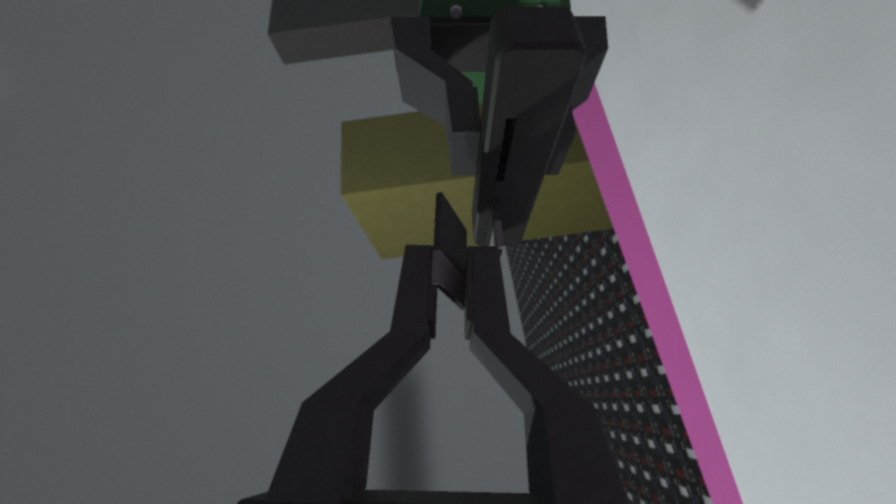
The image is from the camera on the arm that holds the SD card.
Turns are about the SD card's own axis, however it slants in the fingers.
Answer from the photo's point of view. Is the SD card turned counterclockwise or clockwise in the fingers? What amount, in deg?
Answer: 22° counterclockwise

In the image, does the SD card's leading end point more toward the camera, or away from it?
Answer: away

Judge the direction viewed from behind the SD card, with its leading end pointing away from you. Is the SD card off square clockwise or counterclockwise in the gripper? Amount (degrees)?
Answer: 22° counterclockwise
